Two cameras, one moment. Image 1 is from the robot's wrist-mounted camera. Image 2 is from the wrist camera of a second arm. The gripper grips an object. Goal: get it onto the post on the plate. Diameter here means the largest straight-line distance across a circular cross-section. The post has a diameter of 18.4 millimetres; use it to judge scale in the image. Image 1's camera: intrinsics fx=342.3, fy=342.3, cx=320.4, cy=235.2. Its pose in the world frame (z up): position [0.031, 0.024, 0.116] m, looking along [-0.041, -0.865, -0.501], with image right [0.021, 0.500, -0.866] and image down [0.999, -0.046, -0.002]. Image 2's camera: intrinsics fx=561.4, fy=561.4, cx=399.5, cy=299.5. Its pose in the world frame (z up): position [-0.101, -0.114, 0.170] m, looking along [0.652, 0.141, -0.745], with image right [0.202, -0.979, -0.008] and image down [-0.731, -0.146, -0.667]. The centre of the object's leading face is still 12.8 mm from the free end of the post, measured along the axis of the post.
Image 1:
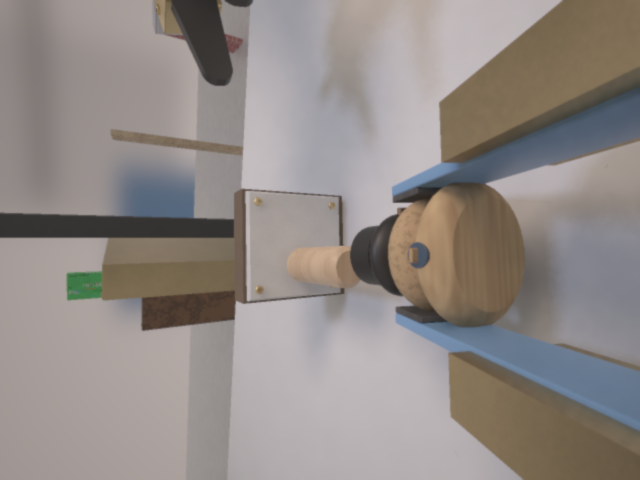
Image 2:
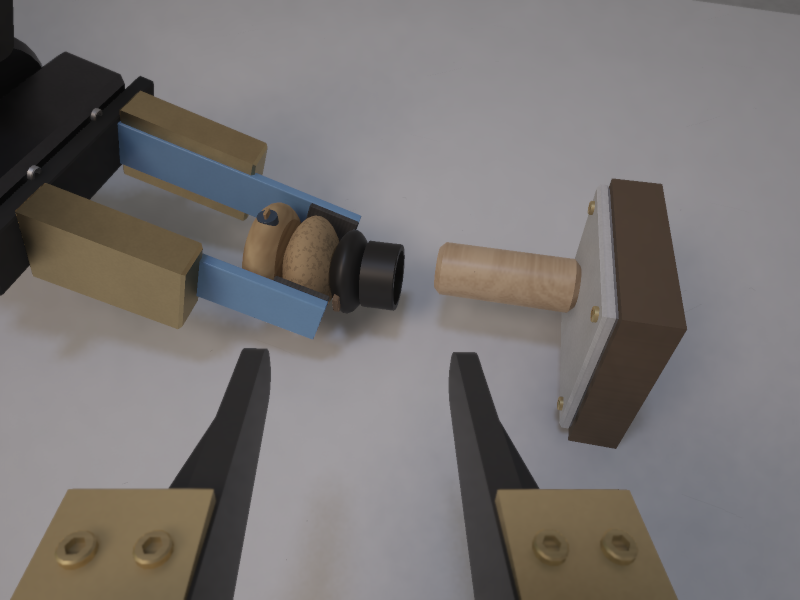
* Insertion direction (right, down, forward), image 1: [-0.50, 0.05, 0.86]
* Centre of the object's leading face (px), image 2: [398, 277]
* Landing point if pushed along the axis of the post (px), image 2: [434, 282]
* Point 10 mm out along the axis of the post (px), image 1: [364, 268]
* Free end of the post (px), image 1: [350, 267]
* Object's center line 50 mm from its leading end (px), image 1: [488, 253]
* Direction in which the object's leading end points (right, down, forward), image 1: [-0.51, 0.06, 0.86]
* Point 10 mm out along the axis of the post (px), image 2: [409, 263]
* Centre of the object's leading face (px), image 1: [373, 255]
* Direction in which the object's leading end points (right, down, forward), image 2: [0.98, 0.13, -0.14]
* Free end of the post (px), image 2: [437, 267]
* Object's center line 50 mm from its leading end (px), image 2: [263, 260]
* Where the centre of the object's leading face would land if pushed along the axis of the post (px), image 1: [354, 255]
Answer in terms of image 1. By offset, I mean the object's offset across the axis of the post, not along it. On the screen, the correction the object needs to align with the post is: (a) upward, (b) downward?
(b) downward
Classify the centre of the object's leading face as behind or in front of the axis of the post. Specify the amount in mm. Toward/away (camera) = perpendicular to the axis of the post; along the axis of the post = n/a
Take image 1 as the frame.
Behind, 2.3 mm
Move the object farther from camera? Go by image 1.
No
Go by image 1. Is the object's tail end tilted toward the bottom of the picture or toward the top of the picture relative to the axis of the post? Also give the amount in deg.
Up, 0.9°
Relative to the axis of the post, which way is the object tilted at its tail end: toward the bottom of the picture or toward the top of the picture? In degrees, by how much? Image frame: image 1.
Up, 0.9°
